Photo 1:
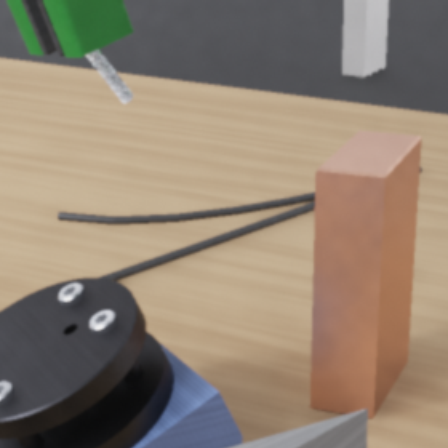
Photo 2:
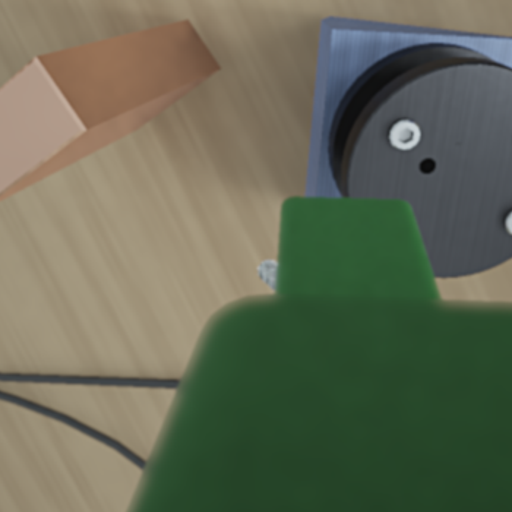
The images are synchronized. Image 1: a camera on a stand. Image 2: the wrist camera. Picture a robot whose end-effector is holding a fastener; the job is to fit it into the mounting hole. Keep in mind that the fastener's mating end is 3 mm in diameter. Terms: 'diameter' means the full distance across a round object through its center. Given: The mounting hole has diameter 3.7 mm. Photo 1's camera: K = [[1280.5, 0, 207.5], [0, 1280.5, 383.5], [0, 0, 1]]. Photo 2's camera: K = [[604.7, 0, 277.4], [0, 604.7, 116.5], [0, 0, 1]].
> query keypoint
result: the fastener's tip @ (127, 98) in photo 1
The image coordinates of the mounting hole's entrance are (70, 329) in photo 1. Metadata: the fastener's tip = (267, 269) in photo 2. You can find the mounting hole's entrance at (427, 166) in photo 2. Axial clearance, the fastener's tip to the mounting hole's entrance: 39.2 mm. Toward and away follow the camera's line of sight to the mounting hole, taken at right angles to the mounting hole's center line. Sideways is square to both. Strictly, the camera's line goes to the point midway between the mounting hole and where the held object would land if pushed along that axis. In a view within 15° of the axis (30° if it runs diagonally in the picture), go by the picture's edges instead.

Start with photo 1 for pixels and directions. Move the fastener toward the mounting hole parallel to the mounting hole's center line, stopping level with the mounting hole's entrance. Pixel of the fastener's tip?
(197, 239)
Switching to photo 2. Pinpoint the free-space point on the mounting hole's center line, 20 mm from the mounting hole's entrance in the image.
(466, 209)
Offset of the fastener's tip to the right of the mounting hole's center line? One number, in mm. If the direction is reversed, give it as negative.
-31.6
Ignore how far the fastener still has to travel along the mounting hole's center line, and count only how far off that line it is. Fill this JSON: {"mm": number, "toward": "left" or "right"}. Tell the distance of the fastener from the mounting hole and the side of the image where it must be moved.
{"mm": 31.6, "toward": "right"}
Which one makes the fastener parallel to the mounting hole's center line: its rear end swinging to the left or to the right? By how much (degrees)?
left, 19°
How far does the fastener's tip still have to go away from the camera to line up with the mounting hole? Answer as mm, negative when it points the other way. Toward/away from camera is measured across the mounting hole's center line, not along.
18.9
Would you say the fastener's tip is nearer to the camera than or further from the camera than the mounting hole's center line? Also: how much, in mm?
nearer, 18.9 mm
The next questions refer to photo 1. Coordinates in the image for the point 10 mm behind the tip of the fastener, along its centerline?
(104, 68)
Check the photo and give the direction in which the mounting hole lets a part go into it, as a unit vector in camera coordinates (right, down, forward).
[0.38, 0.72, 0.58]
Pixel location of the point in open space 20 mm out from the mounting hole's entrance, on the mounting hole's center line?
(29, 261)
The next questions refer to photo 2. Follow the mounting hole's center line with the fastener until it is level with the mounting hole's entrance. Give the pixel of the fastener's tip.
(250, 164)
